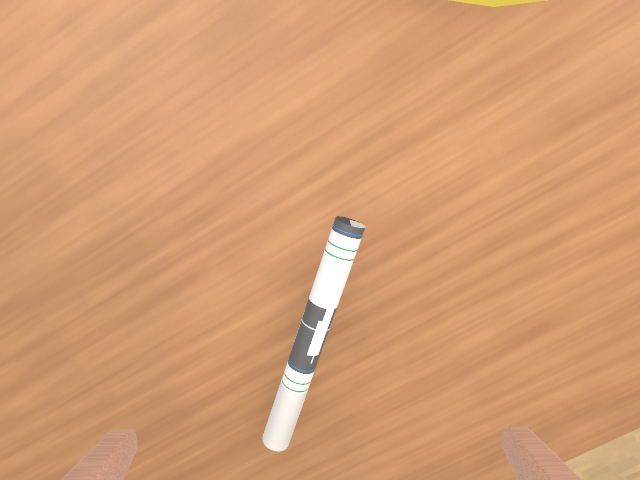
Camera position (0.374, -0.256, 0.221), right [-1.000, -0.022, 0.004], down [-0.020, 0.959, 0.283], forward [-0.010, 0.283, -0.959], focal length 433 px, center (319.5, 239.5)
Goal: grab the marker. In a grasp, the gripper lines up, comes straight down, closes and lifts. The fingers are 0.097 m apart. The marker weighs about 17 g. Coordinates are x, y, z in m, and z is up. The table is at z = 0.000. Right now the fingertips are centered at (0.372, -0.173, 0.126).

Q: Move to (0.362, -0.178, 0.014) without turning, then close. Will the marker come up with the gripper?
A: No.

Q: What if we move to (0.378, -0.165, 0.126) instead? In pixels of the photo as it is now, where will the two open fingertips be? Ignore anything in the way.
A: (114, 463) and (473, 460)

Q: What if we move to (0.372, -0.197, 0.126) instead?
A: (127, 358) and (516, 355)

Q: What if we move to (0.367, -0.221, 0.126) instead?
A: (137, 268) and (551, 266)
